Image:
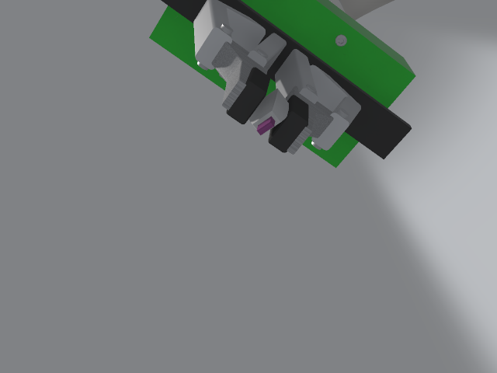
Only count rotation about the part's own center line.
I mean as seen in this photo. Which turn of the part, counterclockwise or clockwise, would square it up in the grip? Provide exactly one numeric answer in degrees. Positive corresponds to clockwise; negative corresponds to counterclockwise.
-18

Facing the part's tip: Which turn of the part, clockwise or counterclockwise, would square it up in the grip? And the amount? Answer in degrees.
counterclockwise, 18 deg

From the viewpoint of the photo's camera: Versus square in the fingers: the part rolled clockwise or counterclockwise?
clockwise
